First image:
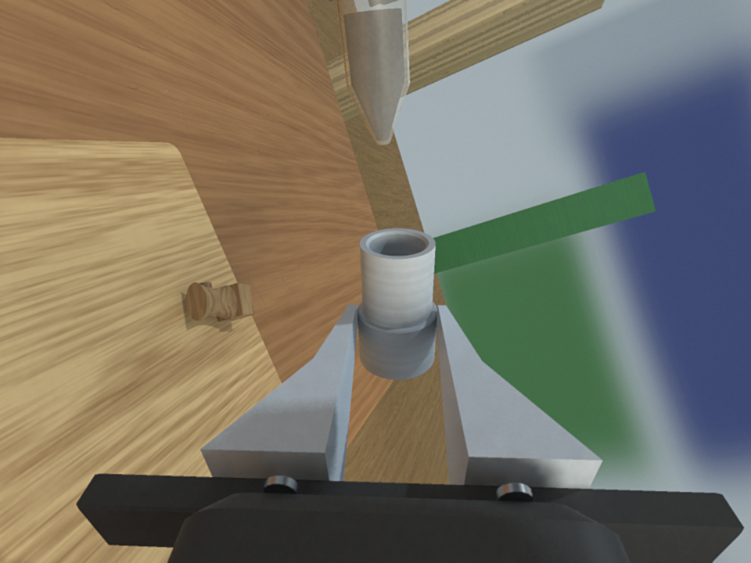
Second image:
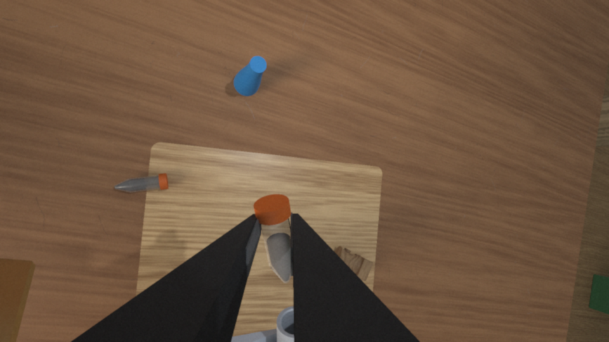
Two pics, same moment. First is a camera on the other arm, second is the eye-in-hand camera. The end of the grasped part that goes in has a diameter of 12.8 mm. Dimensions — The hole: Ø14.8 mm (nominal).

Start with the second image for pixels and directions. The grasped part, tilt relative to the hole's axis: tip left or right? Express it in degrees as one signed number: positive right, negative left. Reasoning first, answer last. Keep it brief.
Tip at [286, 280]
30 mm back along its center line: [276, 228]
If it were straight, that would be at [285, 228]
The difference has a component of 9.5 px left
At about 2.25 px/mm, that's 9.5 / 2.25 = 4.2 mm
Its back end leans asin(4.2 / 30) = 8° that way, so its tip points right
=> +8
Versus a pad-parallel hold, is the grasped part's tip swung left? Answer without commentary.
no
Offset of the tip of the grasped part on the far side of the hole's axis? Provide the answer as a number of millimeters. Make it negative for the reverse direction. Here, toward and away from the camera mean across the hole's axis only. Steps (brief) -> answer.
The second image: tip at [286, 280], hole at [295, 321]
The first image: tip at [382, 142], hole at [397, 242]
Let g be the gap along the axis, d the offset away from the second image's camera, and s the offset to the right in the second image
s ≈ -4.7 mm
In the second image it looks 17.6 mm out along the axis: 0.65 g + 0.76 d + 0.02 s = 17.6
In the first image it looks -3.3 mm across the axis (right is positive): -0.9 d + 0.44 s = -3.3
Solving: g = 25.6 mm, d = 1.4 mm
=> +1.4
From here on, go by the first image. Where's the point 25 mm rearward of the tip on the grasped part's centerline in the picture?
[371, 6]
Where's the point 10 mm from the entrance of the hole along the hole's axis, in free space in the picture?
[397, 205]
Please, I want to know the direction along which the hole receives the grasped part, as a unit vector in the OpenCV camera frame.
[0.02, 0.87, 0.49]
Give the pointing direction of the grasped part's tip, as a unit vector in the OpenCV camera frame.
[0.09, 0.80, 0.59]
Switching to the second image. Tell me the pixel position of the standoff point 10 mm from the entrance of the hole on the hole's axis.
[295, 306]
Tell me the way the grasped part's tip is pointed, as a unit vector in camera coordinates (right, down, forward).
[0.12, 0.91, 0.39]
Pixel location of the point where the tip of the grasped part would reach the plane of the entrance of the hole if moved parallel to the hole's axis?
[286, 318]
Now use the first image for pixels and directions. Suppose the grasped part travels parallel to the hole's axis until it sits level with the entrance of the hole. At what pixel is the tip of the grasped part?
[384, 248]
